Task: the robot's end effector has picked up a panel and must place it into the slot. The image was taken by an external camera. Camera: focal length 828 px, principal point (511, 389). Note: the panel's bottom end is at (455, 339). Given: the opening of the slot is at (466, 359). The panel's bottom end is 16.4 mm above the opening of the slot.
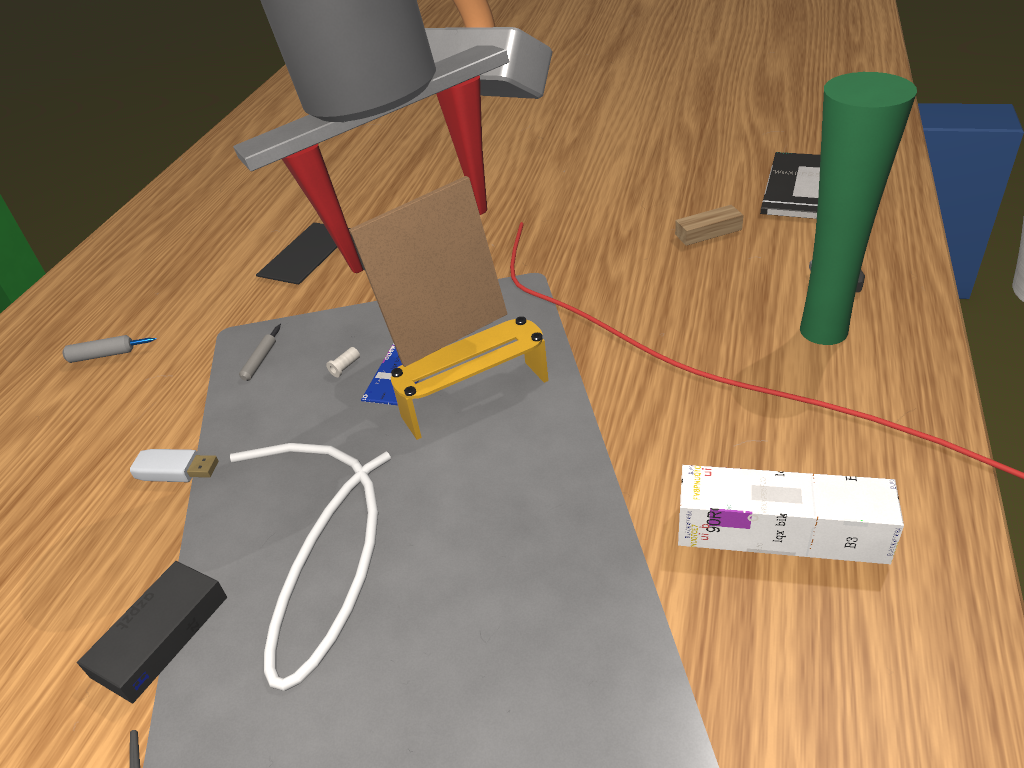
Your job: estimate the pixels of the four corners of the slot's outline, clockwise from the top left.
(412, 379), (515, 336), (518, 339), (415, 383)
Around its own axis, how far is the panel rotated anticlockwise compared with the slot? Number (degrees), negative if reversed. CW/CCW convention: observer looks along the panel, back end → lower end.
1
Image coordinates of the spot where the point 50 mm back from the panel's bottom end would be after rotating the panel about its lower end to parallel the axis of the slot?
(440, 257)
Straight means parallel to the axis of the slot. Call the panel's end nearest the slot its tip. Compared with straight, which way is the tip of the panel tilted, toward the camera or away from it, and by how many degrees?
Toward the camera, 4°
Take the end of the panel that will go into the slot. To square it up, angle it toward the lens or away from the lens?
Away from the lens
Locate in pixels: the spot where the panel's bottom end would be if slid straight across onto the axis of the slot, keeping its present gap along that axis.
(462, 335)
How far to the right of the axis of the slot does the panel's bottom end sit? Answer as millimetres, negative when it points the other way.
-3.8
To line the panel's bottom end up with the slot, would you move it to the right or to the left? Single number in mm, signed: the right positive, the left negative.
3.8
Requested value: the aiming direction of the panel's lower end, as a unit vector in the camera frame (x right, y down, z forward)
[0.23, 0.76, 0.61]
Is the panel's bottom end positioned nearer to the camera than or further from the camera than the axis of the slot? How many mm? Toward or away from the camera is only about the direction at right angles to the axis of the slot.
Nearer, 2.3 mm
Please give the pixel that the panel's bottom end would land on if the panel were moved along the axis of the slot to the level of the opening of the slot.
(460, 363)
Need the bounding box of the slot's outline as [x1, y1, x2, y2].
[412, 336, 518, 383]
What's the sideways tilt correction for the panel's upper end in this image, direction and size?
Right, 7°
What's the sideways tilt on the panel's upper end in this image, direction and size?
Left, 7°
